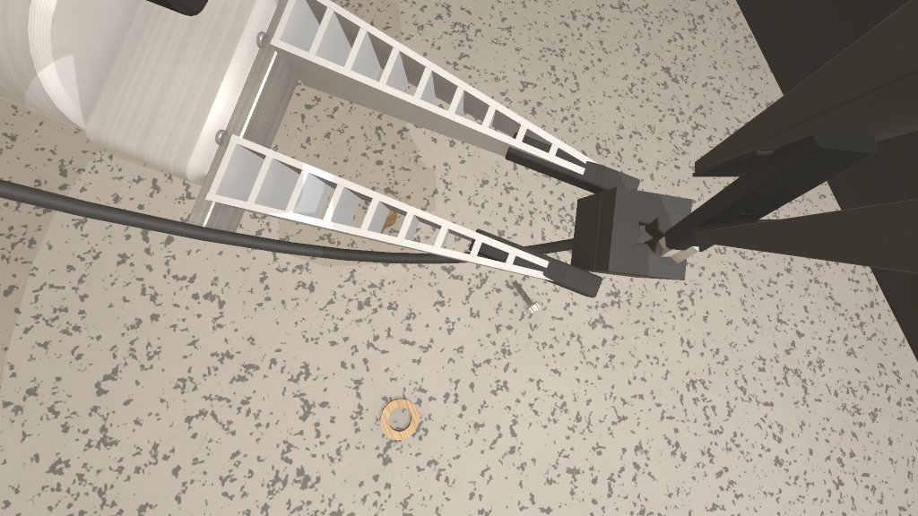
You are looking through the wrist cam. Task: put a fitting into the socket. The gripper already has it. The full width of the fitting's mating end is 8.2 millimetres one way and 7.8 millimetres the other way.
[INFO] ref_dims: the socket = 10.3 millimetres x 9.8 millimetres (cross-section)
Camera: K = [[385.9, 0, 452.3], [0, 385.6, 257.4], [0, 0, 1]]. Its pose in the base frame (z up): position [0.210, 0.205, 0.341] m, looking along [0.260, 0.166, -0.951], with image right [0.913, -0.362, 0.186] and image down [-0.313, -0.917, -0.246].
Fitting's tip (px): (671, 249)
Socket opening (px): (651, 234)
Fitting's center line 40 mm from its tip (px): (793, 170)
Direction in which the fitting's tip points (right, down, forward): [-0.06, 0.36, 0.93]
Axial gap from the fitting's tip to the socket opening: 3 mm
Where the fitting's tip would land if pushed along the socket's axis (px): (663, 250)
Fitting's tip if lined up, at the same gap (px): (658, 233)
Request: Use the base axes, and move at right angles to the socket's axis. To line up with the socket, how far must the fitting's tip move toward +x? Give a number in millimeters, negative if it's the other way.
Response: -2
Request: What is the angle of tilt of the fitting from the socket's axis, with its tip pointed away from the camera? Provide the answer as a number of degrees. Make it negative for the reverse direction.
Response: 5
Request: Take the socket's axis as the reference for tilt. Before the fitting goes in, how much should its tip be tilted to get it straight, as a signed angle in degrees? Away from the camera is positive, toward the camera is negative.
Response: -5°
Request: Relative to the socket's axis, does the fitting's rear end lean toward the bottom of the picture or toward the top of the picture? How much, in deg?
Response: Up, 21°
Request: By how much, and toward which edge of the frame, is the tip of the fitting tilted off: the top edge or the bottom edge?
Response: 21° toward the bottom edge
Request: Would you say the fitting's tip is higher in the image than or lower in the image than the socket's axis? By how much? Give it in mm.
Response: Lower, 5 mm
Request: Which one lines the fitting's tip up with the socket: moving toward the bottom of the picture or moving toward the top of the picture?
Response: Up
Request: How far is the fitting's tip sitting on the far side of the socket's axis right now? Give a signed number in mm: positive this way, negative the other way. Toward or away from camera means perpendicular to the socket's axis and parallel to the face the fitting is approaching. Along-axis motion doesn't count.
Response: 4
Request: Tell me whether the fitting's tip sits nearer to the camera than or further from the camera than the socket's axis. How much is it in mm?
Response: Further, 4 mm
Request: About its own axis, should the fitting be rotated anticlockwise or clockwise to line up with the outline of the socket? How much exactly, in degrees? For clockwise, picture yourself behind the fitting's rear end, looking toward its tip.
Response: 0°
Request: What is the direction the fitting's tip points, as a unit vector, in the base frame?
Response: [0.08, -0.16, -0.98]
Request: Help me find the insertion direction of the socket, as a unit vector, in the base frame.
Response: [0.09, 0.22, -0.97]
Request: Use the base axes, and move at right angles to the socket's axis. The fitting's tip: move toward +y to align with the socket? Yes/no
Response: Yes
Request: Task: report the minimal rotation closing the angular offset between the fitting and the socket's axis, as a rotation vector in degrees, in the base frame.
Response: [21, -1, 2]
